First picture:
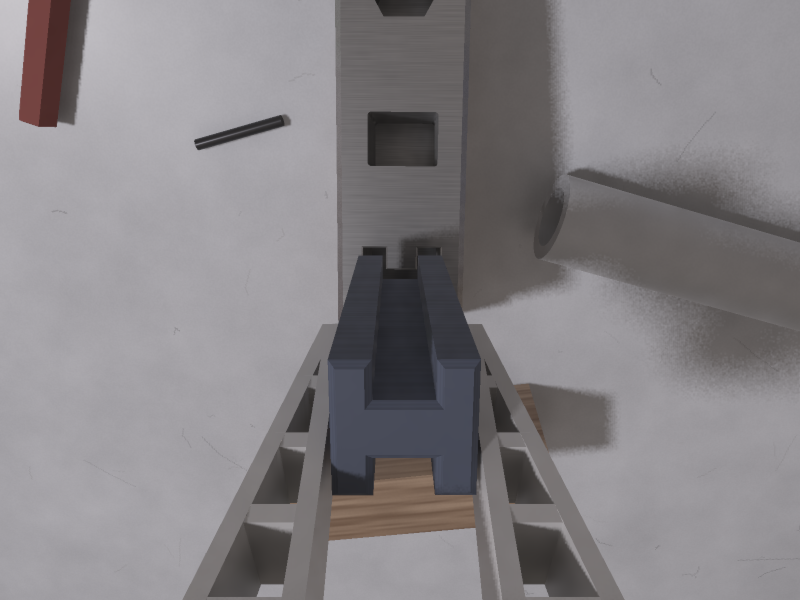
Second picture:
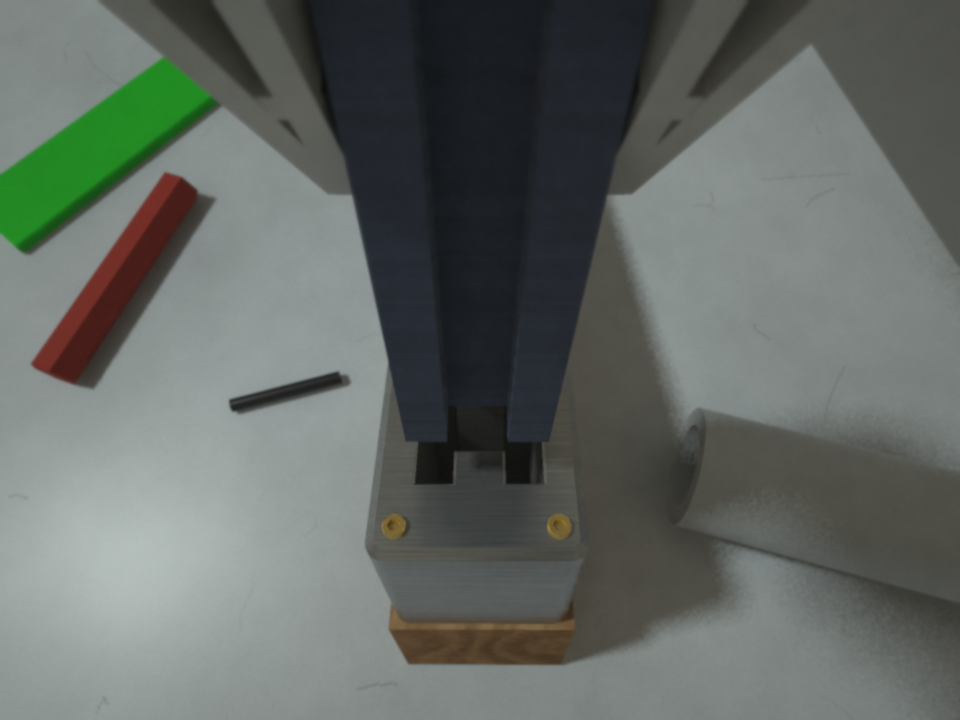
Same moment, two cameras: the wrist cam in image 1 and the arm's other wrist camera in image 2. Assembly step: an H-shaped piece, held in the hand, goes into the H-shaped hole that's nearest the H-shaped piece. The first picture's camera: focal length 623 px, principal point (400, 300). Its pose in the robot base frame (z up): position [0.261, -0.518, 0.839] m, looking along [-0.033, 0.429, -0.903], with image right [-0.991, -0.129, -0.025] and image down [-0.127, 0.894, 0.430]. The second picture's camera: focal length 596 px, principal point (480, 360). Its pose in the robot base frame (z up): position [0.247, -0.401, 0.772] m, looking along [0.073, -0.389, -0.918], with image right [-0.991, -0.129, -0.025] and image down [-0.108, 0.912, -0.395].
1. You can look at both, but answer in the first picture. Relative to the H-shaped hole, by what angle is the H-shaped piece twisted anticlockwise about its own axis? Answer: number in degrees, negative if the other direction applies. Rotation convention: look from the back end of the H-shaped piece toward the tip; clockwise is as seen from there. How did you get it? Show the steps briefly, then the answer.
Across its tip, its midline runs from (363, 294) to (436, 294)
Matched to the H-shaped hole, that would run from (363, 294) to (436, 294)
So it's rolled about 0°
Answer: 0
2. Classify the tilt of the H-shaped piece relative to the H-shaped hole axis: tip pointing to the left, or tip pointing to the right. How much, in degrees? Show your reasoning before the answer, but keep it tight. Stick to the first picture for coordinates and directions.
Tip at (400, 294)
50 mm back along its center line: (401, 351)
If it were straight, that would be at (394, 335)
The difference has a component of 6.9 px to the right
At about 4.5 px/mm, that's 6.9 / 4.5 = 1.5 mm
Its back end leans asin(1.5 / 50) = 2° that way, so its tip points to the left
Answer: left, 2°
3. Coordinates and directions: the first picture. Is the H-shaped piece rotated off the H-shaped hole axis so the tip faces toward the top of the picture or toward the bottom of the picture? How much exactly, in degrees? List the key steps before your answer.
Tip at (400, 294)
50 mm back along its center line: (401, 351)
If it were straight, that would be at (394, 335)
The difference has a component of 15.3 px toward the bottom of the picture
At about 4.36 px/mm, that's 15.3 / 4.36 = 3.5 mm
Its back end leans asin(3.5 / 50) = 4° that way, so its tip points toward the top of the picture
Answer: up, 4°
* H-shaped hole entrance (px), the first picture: (401, 286)
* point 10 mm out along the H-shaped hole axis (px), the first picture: (400, 291)
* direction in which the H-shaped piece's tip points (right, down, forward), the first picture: [-0.01, -0.26, 0.97]
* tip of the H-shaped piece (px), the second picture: (477, 384)
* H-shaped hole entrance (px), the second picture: (479, 426)
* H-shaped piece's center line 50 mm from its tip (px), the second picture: (479, 155)
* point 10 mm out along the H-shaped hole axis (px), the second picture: (478, 399)
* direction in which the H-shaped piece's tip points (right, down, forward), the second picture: [-0.01, 0.56, 0.83]
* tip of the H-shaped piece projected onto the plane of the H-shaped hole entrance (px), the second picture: (479, 427)
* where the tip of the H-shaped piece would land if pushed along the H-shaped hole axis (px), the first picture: (401, 286)
